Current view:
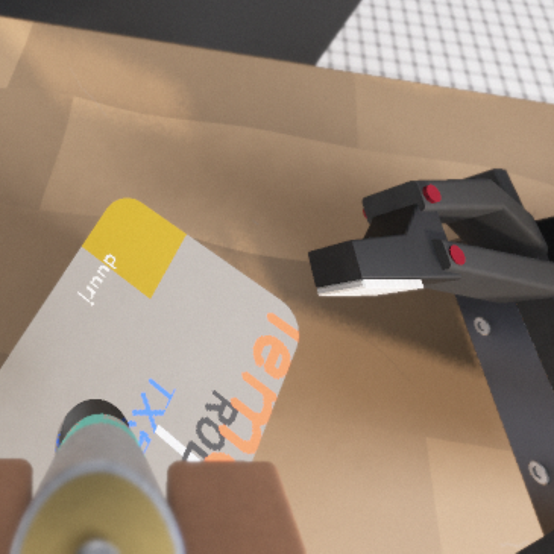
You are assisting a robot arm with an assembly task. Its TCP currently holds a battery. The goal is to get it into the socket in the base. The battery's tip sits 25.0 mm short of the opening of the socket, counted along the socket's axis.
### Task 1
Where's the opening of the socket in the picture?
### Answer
(94, 449)

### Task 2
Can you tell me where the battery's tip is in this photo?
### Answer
(100, 471)

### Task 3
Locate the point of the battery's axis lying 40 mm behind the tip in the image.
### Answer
(98, 545)

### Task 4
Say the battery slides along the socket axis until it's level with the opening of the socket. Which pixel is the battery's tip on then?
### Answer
(100, 449)

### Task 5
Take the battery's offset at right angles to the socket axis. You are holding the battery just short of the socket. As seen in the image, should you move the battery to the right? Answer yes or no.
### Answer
No

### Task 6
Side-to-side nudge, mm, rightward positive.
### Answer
-1.2 mm

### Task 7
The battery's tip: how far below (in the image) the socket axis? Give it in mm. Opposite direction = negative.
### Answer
0.1
